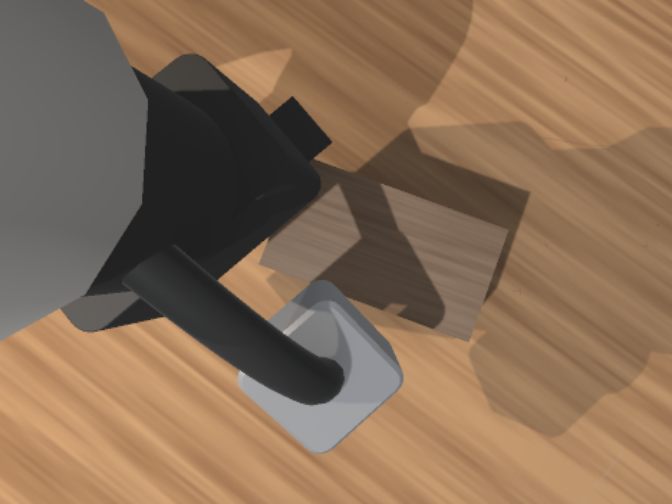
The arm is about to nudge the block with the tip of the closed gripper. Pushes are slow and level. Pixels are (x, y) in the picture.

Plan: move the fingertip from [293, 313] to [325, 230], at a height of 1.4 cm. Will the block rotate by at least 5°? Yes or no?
Yes
